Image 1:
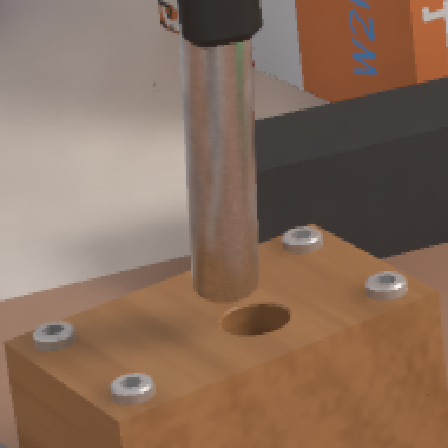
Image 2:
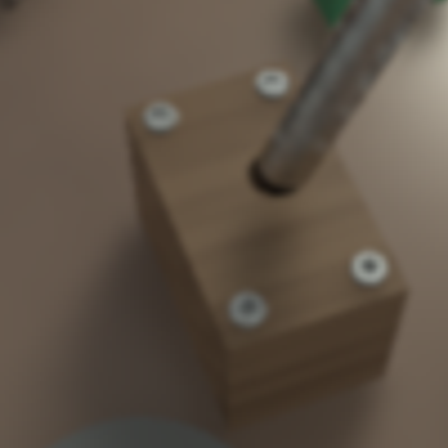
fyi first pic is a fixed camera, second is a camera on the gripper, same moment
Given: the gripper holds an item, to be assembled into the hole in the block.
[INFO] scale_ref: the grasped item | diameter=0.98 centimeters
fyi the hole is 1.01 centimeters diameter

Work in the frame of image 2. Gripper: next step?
Tilt the item's top 18° left, pivoting on its tip. Shift the item 1.5 mm left and 3.7 mm farther from the camera. Then guide it straight in.
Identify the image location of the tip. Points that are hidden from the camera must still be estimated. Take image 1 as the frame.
(225, 279)
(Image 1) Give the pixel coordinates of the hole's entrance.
(255, 318)
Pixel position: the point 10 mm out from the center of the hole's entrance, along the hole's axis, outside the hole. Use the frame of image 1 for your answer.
(248, 256)
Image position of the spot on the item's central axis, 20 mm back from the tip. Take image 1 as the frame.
(221, 176)
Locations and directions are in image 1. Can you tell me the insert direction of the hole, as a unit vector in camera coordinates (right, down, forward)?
[0.08, 0.95, 0.32]
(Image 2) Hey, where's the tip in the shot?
(285, 165)
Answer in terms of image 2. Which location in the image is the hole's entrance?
(276, 173)
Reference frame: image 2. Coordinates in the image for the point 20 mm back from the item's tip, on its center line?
(329, 96)
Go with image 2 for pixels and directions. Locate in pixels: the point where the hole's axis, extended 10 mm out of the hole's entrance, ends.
(278, 139)
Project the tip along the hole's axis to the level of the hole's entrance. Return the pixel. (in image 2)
(283, 190)
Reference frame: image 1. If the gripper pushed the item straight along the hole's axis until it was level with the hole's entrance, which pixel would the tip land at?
(231, 327)
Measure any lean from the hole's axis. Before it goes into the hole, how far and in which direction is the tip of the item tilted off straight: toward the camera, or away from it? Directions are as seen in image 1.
18° away from the camera
